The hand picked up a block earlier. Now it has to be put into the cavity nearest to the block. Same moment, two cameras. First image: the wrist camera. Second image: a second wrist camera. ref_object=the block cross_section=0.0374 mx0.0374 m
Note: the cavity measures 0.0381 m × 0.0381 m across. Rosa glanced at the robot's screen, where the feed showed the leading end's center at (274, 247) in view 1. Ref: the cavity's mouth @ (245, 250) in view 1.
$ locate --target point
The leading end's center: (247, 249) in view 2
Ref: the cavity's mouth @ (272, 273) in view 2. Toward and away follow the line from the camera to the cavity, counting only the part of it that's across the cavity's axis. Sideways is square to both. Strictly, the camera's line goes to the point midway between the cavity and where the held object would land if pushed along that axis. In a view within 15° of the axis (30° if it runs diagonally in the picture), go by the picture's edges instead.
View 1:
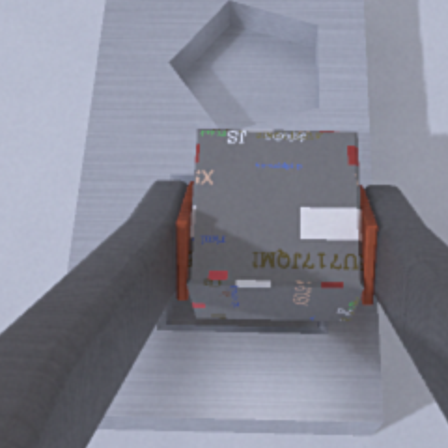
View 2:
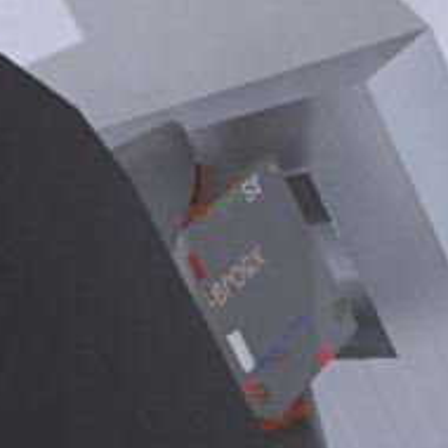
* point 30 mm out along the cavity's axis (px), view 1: (242, 205)
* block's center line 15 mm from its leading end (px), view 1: (275, 225)
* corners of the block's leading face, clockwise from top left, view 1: (208, 181), (343, 184), (347, 318), (200, 315)
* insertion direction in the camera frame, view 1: [0.00, 0.47, 0.88]
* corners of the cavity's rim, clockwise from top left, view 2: (168, 204), (302, 177), (386, 349), (246, 353)
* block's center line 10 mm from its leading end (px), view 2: (217, 277)
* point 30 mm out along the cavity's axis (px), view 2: (181, 362)
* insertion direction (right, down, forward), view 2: [0.60, -0.47, 0.64]
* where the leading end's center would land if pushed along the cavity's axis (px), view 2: (256, 241)
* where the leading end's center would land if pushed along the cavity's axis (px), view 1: (274, 251)

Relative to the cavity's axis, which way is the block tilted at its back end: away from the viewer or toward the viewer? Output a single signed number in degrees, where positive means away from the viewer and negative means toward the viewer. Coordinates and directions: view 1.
0

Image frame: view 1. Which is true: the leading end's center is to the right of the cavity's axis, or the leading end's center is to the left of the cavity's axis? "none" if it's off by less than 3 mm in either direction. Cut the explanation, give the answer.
right

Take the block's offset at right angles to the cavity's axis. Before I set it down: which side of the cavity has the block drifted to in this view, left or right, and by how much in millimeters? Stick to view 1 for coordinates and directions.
Right, 8 millimeters
